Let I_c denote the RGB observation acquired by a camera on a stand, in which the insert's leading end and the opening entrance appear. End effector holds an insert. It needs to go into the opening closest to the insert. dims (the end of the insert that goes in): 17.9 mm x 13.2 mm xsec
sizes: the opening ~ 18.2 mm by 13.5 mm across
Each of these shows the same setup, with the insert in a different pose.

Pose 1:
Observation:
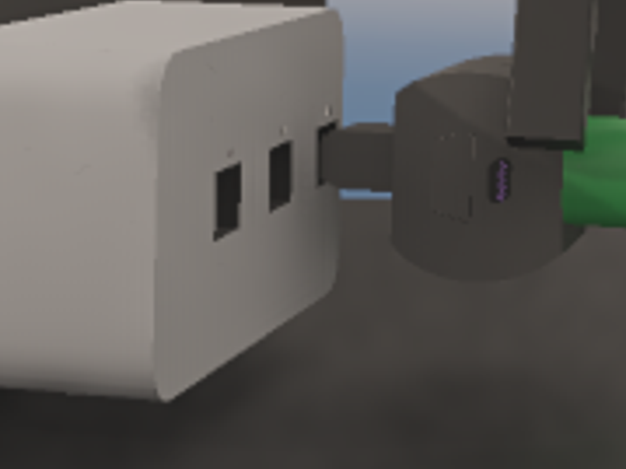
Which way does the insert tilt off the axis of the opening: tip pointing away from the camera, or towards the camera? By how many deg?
0°
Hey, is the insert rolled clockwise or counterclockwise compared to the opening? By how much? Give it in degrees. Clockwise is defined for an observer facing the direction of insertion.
0°
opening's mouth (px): x=326, y=153

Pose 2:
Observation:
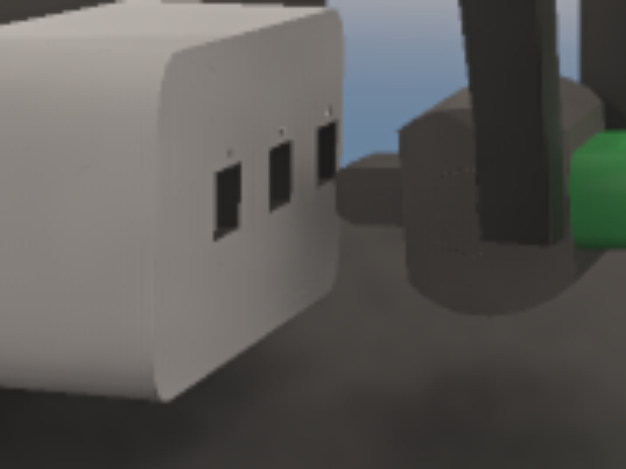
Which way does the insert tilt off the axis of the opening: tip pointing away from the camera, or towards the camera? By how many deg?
away, 5°
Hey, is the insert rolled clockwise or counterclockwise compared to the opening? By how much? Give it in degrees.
counterclockwise, 5°
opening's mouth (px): x=326, y=153

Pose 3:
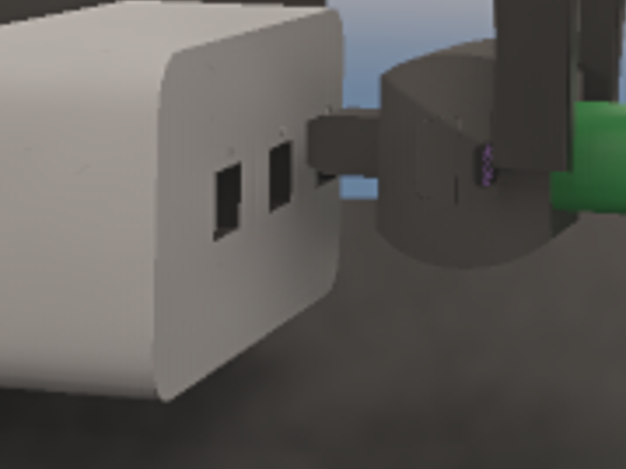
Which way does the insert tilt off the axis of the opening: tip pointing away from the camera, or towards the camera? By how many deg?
away, 1°
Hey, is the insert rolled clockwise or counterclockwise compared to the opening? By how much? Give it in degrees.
0°
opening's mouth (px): x=326, y=153

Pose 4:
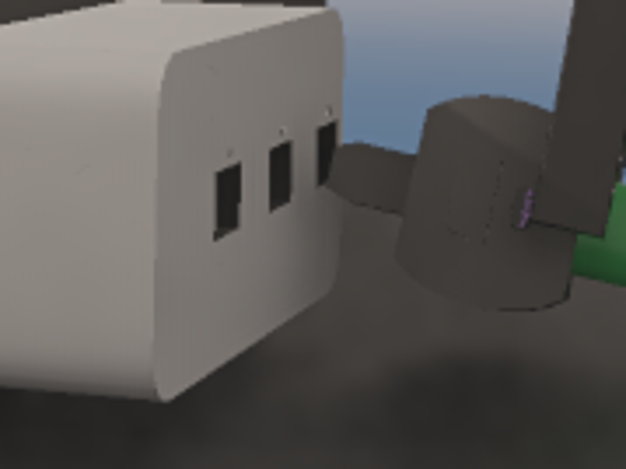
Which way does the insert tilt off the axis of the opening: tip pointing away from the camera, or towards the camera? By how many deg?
towards, 7°
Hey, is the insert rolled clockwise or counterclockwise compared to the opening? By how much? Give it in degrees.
clockwise, 11°
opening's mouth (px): x=326, y=153
